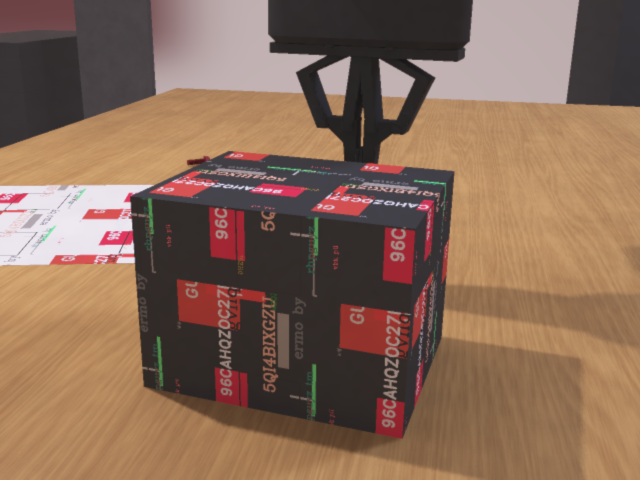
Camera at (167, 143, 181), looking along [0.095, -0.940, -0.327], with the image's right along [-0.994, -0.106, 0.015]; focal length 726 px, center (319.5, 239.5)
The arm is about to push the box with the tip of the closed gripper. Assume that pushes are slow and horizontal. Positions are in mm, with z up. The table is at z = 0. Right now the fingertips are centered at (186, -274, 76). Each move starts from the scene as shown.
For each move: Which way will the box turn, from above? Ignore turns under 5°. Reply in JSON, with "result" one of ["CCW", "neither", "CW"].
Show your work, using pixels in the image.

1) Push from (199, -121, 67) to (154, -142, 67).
Center of mass: (304, 275)
Path: (307, 291) to (419, 277)
Looking along the push, its line passes 64 mm right of the center of mass.
Pushing on the right turns it counterclockwise.
Answer: {"result": "CCW"}

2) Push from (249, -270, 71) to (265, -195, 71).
Center of mass: (304, 275)
Path: (254, 182) to (193, 218)
Looking along the push, its line passes 57 mm right of the center of mass.
Pushing on the right turns it counterclockwise.
Answer: {"result": "CCW"}

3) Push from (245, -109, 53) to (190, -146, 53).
Center of mass: (304, 275)
Path: (186, 329) to (333, 299)
Looking along the push, its line passes 44 mm right of the center of mass.
Pushing on the right turns it counterclockwise.
Answer: {"result": "CCW"}
